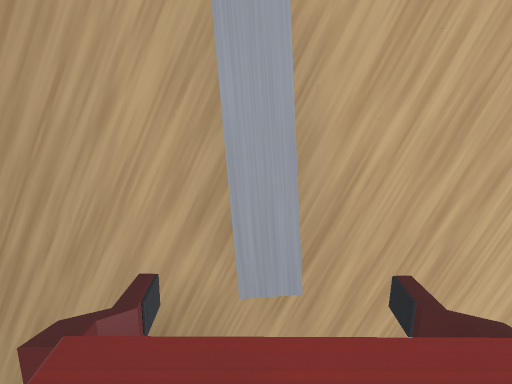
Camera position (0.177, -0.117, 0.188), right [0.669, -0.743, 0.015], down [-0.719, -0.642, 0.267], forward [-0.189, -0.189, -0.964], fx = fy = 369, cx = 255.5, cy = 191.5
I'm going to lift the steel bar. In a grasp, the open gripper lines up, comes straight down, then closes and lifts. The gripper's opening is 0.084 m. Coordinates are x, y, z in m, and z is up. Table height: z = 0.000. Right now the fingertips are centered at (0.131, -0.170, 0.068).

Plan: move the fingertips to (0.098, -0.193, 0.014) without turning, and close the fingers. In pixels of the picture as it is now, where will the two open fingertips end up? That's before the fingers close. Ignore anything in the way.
(179, 303) and (337, 304)

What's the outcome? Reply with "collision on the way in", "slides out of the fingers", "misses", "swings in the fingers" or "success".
misses

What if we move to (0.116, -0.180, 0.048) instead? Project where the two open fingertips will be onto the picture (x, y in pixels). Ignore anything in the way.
(166, 301) and (362, 302)

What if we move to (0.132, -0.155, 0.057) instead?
(135, 248) and (354, 250)

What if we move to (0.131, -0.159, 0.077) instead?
(127, 283) and (377, 285)

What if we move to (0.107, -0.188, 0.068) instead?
(156, 358) and (374, 358)
